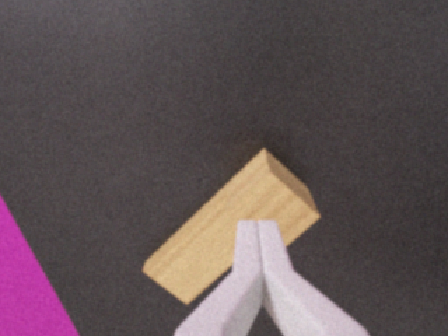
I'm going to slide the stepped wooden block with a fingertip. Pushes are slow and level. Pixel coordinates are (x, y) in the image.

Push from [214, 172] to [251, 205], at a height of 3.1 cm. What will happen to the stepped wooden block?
It slides, and turns clockwise by about 15° (seen from above).
